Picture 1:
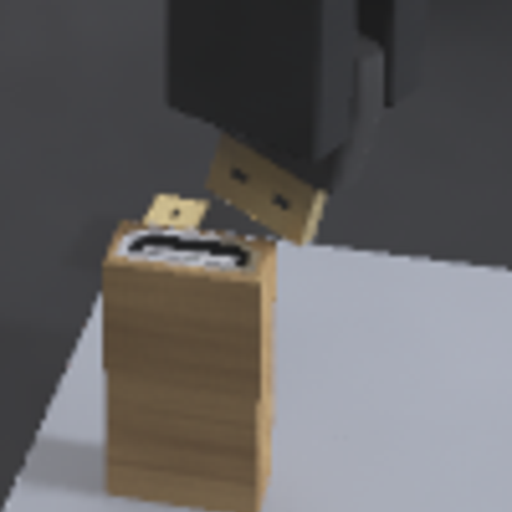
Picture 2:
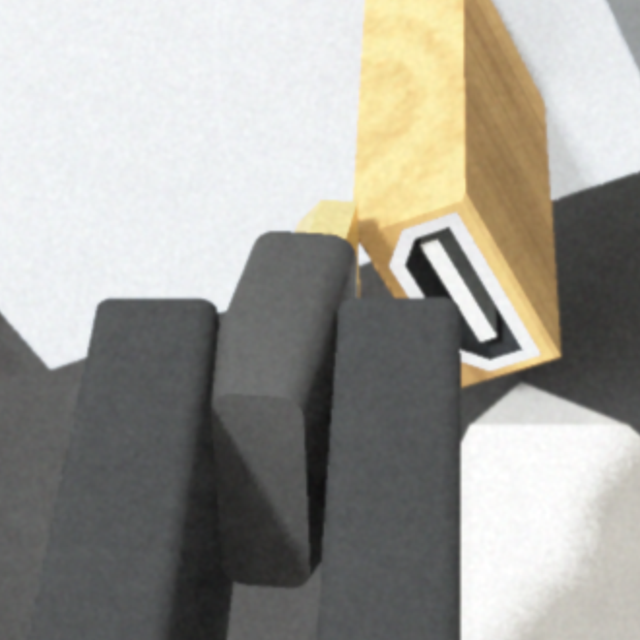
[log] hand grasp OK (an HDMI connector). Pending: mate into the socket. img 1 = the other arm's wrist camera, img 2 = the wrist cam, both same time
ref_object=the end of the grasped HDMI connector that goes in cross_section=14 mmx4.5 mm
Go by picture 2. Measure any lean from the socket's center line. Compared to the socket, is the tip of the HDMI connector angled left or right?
Right.

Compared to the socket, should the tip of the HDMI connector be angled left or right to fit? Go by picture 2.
Left.

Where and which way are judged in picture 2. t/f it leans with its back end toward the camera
true

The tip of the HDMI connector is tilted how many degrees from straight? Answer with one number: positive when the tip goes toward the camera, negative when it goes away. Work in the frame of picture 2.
-12°

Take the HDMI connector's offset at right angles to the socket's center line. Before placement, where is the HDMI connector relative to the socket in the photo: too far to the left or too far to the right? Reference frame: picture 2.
It's too far to the left.

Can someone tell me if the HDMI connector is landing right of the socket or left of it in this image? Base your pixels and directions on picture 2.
It's landing left of it.

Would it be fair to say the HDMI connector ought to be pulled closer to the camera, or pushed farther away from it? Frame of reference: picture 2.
pushed

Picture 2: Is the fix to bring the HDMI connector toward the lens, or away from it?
Away from the lens, 3.0 mm.

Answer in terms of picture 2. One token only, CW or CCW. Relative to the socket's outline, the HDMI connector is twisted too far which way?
CW

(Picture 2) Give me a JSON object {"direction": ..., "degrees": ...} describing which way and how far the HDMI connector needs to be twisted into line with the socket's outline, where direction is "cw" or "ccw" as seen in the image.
{"direction": "ccw", "degrees": 24}
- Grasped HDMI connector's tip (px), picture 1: (261, 212)
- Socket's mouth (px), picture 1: (189, 249)
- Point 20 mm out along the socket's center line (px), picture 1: (190, 98)
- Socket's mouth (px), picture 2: (459, 299)
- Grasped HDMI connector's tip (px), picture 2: (330, 280)
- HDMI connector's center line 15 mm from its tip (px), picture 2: (294, 392)
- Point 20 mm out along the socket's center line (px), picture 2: (460, 499)
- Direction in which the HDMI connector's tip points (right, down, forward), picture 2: [0.10, -0.53, 0.84]
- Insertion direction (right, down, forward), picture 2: [0.00, -0.70, 0.71]
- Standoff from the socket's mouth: 1.6 mm
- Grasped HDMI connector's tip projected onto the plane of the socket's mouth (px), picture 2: (331, 265)
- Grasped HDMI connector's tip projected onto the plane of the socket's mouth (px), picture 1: (261, 224)

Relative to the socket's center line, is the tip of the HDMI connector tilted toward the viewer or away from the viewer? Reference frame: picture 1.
Away

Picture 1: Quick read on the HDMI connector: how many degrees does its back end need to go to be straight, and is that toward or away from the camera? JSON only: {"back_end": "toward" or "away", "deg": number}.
{"back_end": "away", "deg": 2}
